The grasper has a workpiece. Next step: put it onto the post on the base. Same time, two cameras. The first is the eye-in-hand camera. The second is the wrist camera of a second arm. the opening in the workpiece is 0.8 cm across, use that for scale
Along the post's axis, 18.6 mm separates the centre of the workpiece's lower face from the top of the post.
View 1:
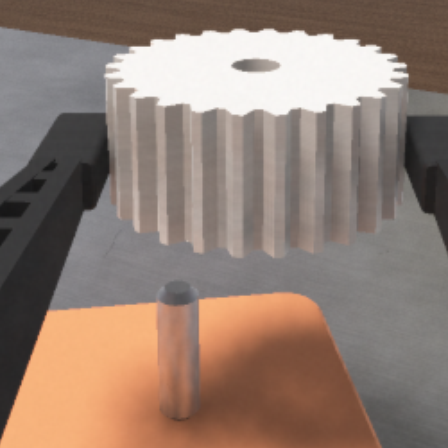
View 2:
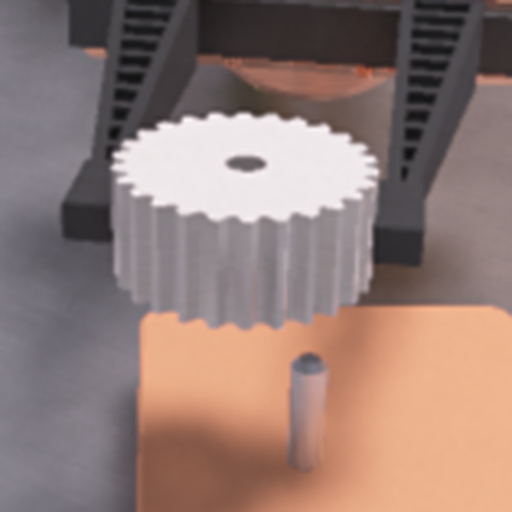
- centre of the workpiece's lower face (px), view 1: (255, 187)
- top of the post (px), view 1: (177, 286)
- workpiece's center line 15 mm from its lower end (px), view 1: (255, 102)
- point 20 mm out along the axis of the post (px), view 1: (175, 178)
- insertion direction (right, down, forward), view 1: [0.00, 0.97, 0.24]
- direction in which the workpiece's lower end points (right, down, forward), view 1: [0.00, 0.97, 0.24]
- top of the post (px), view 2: (309, 358)
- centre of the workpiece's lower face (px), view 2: (243, 267)
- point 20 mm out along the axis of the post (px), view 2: (314, 266)
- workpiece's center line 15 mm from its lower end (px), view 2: (245, 194)
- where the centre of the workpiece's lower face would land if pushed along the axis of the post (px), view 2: (240, 351)
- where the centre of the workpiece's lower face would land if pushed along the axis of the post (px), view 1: (255, 288)
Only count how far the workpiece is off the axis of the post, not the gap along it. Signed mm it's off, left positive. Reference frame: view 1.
-13.4 mm
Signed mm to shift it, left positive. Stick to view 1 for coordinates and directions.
13.4 mm
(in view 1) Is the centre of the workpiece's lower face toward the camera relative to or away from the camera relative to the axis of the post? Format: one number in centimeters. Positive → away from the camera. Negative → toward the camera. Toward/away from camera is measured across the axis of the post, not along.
-0.09
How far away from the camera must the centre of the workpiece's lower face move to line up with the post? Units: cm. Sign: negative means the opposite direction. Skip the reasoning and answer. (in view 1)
0.09
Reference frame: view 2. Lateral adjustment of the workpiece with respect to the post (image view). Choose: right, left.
Right
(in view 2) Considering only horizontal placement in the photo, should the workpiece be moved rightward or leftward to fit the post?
It should be moved rightward.
